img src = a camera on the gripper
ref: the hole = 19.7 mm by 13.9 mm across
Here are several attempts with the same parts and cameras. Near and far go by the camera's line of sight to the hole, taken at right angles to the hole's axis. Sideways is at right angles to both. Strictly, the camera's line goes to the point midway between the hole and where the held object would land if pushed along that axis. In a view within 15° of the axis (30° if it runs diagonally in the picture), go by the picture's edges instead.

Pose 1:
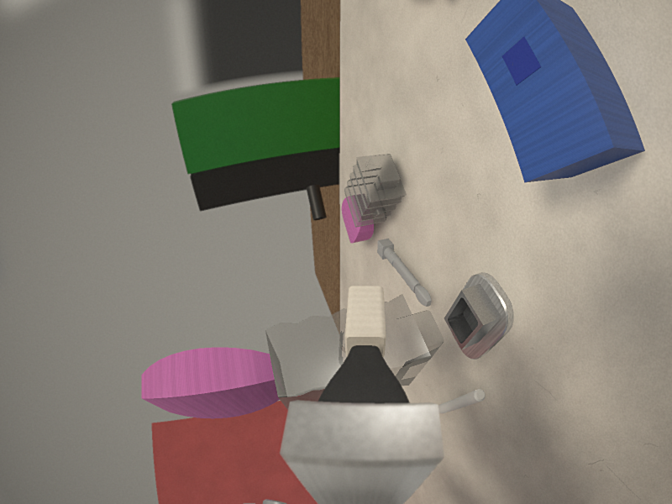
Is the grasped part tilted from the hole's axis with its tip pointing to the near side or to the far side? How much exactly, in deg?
near side, 2°

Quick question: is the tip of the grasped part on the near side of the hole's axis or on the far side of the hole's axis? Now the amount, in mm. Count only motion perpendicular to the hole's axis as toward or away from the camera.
near side, 13.7 mm
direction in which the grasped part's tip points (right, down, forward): [0.96, -0.19, 0.20]

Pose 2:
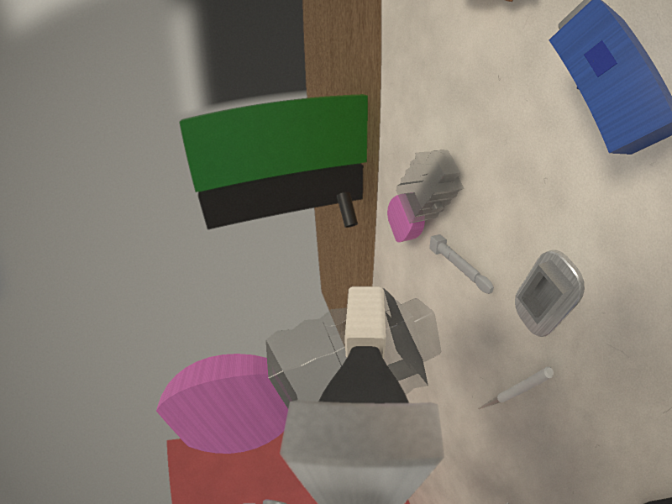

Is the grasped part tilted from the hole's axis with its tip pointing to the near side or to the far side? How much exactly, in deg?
near side, 8°

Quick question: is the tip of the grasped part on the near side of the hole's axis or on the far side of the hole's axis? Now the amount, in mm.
near side, 4.0 mm

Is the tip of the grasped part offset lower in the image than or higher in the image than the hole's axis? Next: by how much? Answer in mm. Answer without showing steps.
higher, 6.2 mm
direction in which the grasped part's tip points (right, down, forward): [0.92, -0.36, 0.16]

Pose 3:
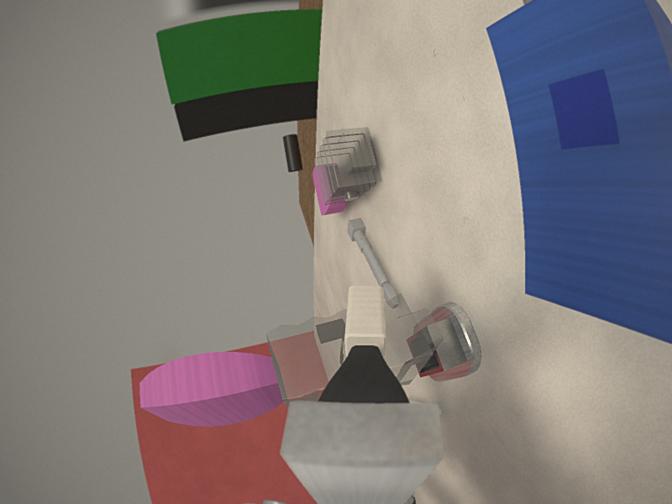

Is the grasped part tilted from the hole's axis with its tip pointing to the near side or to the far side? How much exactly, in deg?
0°

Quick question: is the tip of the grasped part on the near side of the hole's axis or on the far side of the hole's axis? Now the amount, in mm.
near side, 10.4 mm

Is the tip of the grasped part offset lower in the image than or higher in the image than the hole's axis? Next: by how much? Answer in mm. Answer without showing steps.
higher, 6.2 mm
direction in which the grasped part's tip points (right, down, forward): [0.94, -0.21, 0.25]

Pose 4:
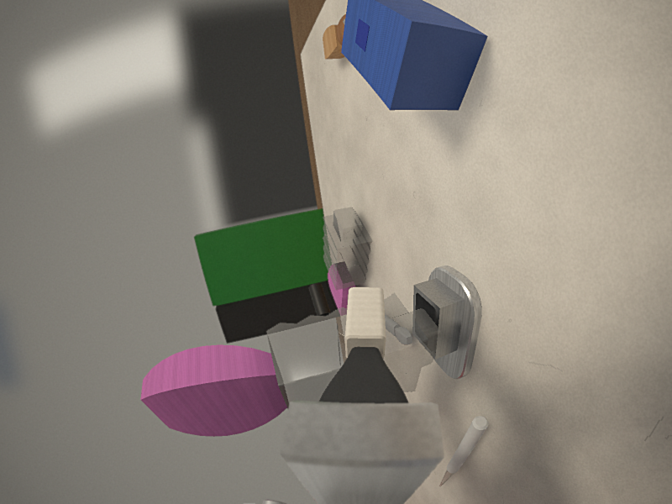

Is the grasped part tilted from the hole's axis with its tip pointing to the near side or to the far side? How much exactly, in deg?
0°

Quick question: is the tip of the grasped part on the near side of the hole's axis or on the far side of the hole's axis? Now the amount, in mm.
near side, 1.6 mm

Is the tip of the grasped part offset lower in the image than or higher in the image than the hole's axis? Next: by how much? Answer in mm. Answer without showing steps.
lower, 5.2 mm
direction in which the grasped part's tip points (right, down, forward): [0.94, -0.21, 0.25]

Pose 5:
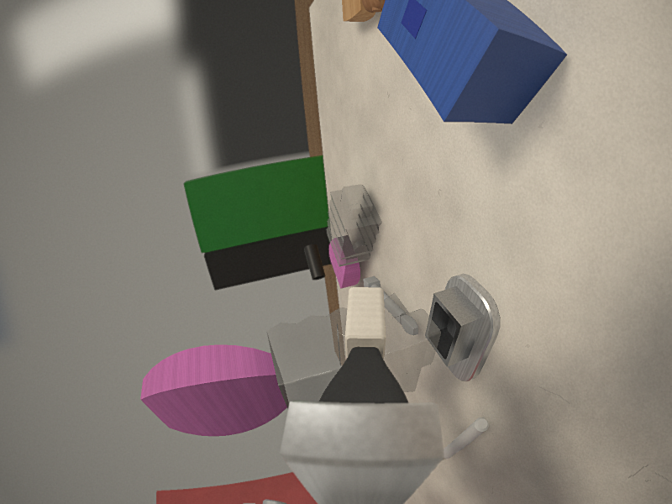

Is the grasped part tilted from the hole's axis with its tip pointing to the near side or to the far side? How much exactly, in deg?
0°

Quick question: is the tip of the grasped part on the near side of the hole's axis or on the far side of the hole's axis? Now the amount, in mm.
0.0 mm

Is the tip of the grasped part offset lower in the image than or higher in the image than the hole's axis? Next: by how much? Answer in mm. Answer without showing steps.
0.0 mm
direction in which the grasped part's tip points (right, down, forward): [0.94, -0.21, 0.25]
